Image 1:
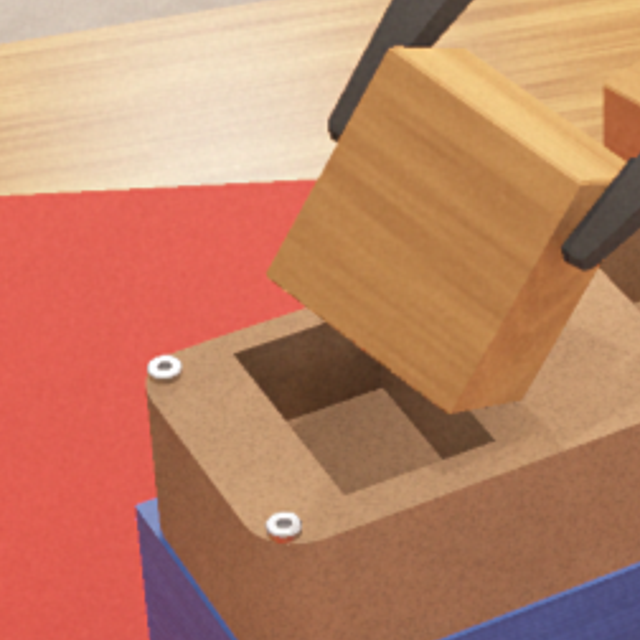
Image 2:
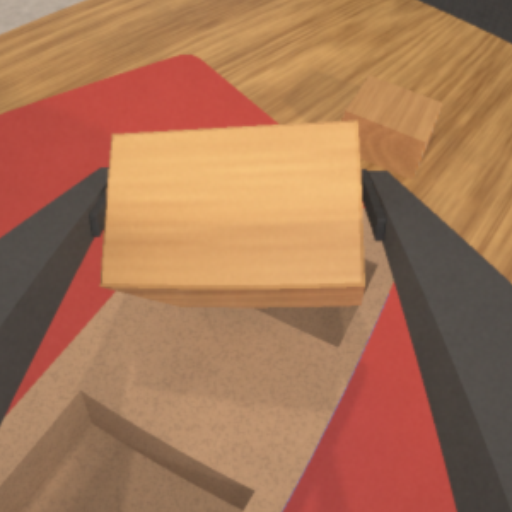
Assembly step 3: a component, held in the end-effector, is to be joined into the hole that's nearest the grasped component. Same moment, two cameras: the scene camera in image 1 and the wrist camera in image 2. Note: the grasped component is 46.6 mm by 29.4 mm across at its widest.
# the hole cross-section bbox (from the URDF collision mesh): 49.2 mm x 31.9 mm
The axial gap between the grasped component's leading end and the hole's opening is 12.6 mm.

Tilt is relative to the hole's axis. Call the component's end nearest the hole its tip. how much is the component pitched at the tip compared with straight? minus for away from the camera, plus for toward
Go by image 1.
+16°
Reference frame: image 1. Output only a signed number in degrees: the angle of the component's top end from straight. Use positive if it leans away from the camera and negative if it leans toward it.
16
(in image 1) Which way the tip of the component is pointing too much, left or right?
It points too much to the left.
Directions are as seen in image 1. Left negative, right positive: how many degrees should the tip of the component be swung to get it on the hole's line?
30°
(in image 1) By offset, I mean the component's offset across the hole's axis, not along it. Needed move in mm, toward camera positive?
1 mm
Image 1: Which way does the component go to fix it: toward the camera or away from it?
Toward the camera, 1 mm.
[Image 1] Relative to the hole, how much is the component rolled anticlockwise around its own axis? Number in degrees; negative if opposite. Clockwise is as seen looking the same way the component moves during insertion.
26
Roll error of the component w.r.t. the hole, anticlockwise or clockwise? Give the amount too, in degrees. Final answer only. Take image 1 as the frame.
26 deg anticlockwise
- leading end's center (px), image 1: x=393, y=340
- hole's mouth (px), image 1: x=362, y=396
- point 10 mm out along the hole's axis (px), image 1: x=360, y=355
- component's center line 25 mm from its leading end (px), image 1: x=454, y=231
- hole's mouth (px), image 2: x=280, y=267
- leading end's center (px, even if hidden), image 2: x=269, y=251
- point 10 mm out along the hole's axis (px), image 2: x=285, y=245
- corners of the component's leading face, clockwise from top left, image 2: x=187, y=201, x=355, y=195, x=358, y=303, x=183, y=304
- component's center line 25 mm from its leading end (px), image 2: x=253, y=233
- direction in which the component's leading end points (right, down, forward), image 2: [0.19, 0.35, 0.92]
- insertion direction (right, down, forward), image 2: [-0.09, 0.77, 0.63]
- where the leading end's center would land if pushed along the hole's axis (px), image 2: x=263, y=280
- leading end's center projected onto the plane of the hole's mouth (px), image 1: x=395, y=392
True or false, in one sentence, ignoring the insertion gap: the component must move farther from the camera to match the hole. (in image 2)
True, it must move farther from the camera.
